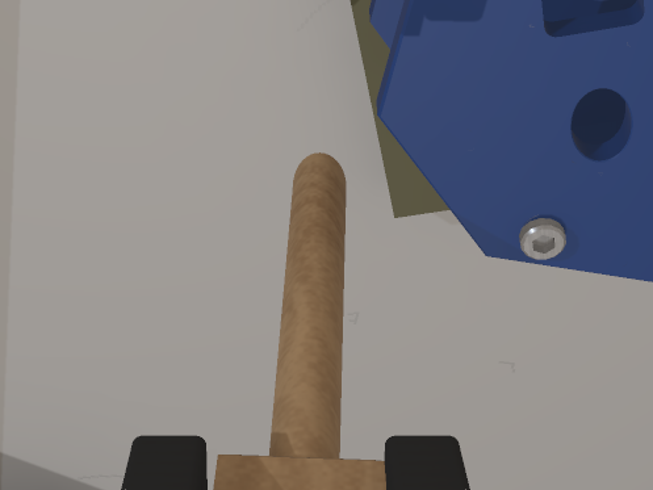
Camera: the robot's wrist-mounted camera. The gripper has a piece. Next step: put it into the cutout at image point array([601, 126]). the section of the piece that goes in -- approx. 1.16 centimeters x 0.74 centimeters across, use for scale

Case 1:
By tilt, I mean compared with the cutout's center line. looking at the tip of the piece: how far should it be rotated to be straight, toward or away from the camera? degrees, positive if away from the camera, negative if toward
-2.9°
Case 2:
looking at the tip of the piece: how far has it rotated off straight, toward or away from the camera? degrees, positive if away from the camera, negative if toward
+2.9°
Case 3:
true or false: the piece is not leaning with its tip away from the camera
false
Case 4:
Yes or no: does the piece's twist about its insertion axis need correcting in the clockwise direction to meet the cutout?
No
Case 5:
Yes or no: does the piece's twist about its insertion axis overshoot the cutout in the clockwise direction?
Yes
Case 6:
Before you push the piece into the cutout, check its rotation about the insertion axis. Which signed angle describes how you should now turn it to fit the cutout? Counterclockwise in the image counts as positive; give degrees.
+11.6°
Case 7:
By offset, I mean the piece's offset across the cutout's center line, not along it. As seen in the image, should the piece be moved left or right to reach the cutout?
Right
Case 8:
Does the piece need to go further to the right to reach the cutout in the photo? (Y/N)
Y
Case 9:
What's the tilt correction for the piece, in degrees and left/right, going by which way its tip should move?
1.6° left
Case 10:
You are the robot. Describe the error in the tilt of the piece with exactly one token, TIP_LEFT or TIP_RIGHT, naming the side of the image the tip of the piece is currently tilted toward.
TIP_RIGHT
